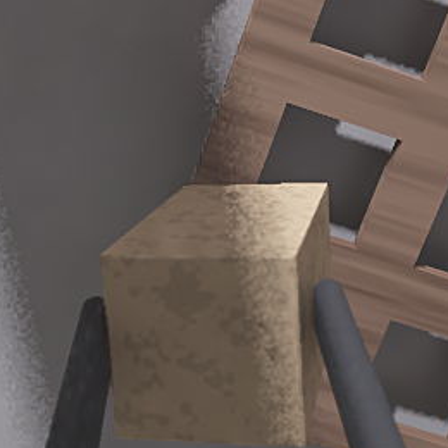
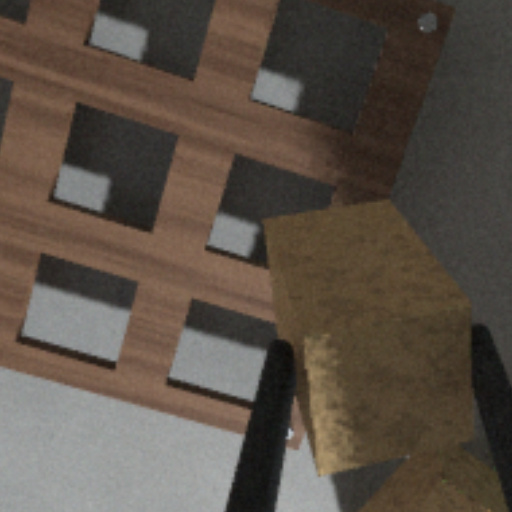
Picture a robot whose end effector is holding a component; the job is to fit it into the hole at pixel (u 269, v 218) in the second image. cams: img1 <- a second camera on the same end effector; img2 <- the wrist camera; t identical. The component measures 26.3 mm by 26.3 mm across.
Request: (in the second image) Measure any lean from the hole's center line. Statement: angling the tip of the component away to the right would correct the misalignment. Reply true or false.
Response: true

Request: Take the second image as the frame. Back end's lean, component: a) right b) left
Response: a

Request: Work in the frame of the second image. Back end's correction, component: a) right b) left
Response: b

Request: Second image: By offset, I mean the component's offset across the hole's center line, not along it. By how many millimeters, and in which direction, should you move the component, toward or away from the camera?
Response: 6.4 mm away from the camera

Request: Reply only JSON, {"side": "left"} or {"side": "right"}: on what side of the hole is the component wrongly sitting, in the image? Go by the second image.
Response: {"side": "right"}

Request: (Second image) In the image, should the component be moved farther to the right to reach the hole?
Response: No

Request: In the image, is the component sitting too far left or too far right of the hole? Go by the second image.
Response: Right

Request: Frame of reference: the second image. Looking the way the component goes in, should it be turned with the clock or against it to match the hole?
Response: With it

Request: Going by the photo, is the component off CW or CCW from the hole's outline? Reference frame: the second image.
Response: It's off 23° CCW.

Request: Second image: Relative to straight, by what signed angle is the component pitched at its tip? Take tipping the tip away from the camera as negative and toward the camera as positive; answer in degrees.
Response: +2°

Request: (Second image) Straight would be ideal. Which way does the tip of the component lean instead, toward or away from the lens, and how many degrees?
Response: Toward the lens, 2°
